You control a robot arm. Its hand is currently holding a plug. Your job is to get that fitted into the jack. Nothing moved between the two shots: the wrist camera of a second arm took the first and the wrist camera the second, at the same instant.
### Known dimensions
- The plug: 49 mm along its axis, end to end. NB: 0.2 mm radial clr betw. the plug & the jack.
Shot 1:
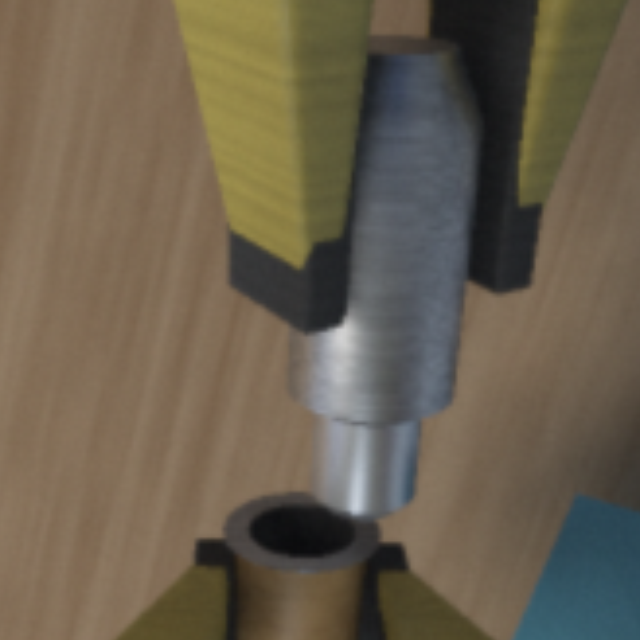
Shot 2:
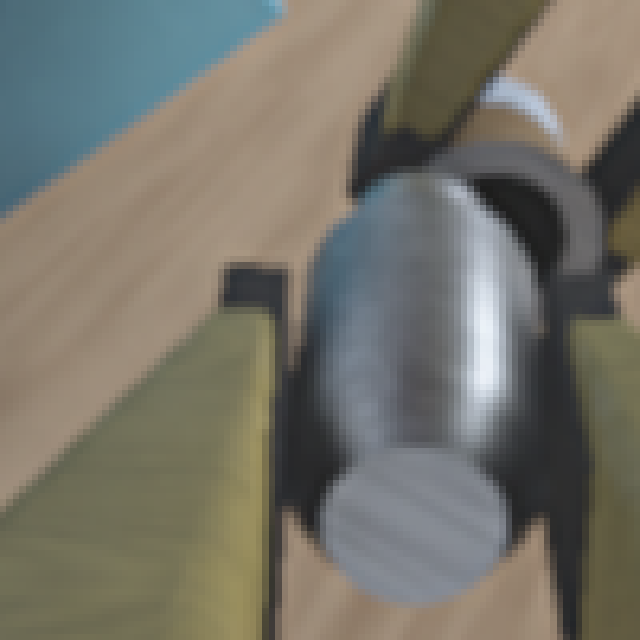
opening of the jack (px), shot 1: [302, 530]
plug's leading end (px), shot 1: [361, 503]
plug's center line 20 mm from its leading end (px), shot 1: [374, 337]
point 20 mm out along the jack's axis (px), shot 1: [309, 369]
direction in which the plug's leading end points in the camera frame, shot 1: [-0.02, 0.86, 0.51]
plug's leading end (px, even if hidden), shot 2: [418, 231]
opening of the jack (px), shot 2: [496, 240]
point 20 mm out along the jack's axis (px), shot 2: [510, 332]
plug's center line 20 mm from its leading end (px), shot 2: [417, 332]
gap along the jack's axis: 2.6 mm
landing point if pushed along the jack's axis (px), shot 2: [417, 220]
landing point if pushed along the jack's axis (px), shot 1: [359, 523]

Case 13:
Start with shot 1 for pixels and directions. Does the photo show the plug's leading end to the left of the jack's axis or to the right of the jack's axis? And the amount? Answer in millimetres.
6.6 mm right

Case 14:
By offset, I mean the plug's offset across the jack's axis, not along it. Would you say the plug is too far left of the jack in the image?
No

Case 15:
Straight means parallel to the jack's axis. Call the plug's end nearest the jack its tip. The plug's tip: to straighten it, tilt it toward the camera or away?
Away, by 2.5°.

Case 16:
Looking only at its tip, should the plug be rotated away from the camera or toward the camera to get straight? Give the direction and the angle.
Away from the camera, 2.5°

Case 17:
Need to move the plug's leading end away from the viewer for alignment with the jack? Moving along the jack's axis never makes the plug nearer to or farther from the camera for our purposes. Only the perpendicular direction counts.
no

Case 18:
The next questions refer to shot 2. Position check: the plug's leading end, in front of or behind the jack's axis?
in front

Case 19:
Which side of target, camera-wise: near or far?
Near.
